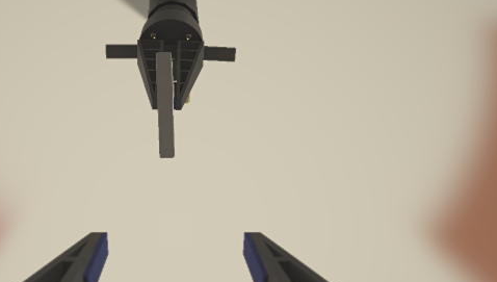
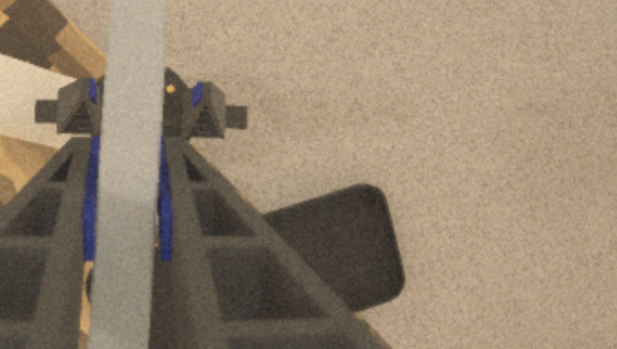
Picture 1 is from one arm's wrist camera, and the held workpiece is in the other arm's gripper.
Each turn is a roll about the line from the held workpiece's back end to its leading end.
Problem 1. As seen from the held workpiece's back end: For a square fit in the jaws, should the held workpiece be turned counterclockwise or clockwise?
counterclockwise

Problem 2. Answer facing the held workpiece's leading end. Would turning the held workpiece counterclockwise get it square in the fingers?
no

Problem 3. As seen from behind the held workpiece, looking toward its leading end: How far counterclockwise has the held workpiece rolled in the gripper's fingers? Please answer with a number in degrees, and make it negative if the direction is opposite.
-4
